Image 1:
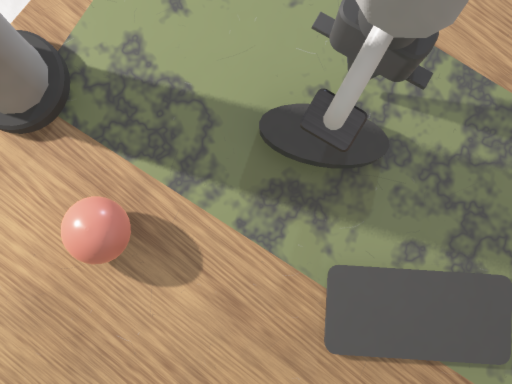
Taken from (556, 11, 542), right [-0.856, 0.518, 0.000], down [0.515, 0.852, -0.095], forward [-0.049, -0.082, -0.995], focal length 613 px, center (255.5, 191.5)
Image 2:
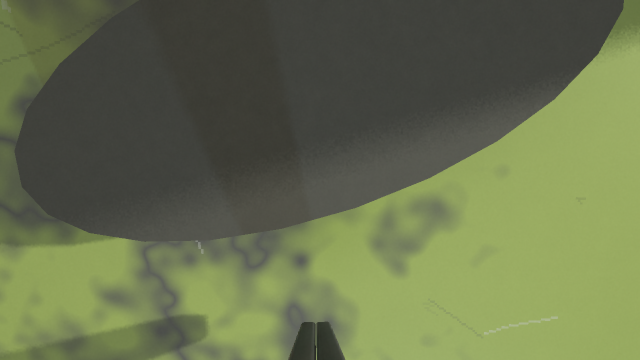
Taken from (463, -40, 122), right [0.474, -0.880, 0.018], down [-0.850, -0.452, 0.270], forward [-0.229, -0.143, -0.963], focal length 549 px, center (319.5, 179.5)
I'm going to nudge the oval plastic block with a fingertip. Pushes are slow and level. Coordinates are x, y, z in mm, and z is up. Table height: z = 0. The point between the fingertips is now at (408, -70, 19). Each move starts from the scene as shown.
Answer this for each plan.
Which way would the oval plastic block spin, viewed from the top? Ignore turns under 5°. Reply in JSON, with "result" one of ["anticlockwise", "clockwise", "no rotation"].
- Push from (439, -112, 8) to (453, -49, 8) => {"result": "no rotation"}
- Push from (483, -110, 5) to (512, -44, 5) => {"result": "anticlockwise"}
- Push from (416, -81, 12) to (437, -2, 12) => {"result": "clockwise"}
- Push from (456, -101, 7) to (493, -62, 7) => {"result": "anticlockwise"}
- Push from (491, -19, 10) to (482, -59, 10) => {"result": "clockwise"}
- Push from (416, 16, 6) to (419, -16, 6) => {"result": "anticlockwise"}
